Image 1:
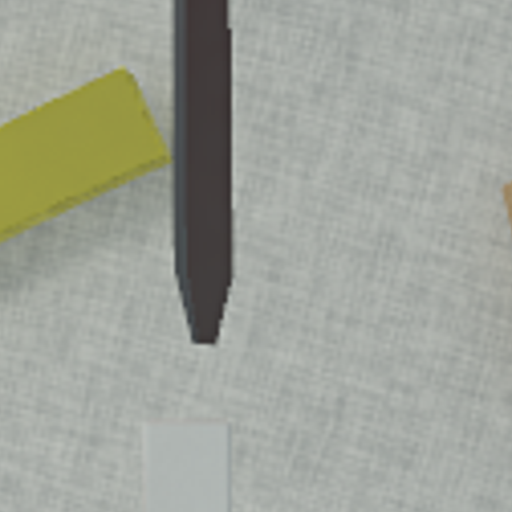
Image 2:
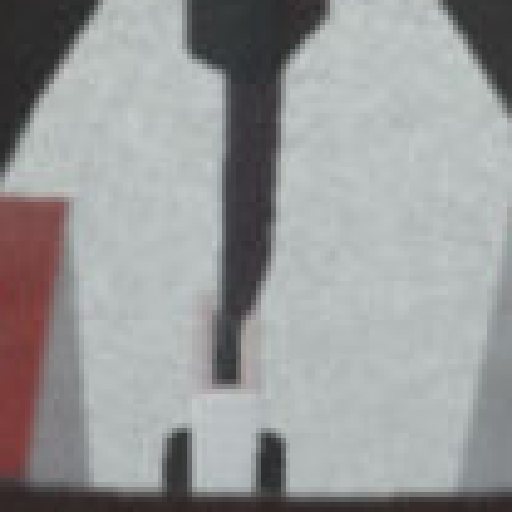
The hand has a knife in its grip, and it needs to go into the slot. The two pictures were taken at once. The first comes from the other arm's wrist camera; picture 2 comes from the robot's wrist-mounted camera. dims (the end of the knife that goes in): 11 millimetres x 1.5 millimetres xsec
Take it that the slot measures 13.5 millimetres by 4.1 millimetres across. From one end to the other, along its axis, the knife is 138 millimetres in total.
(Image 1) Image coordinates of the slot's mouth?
[185, 422]
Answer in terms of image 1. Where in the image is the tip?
[204, 344]
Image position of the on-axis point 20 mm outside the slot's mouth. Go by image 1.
[184, 246]
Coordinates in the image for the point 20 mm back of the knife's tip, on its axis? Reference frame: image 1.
[203, 167]
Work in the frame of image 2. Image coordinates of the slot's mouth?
[227, 343]
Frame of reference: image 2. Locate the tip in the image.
[244, 318]
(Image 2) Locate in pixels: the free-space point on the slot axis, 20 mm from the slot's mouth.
[230, 250]
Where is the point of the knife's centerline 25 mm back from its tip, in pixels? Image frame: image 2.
[250, 196]
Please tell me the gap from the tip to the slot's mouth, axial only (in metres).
0.0086
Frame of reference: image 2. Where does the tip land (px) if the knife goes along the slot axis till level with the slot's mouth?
[242, 356]
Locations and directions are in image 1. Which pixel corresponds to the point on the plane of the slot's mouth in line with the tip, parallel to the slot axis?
[205, 421]
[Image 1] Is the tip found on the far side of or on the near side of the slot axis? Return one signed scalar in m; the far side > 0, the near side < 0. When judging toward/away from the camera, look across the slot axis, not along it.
-0.0021
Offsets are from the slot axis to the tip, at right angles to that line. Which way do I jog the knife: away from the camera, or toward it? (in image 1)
away
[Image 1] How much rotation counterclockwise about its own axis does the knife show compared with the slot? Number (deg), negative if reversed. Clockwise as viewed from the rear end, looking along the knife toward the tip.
-31
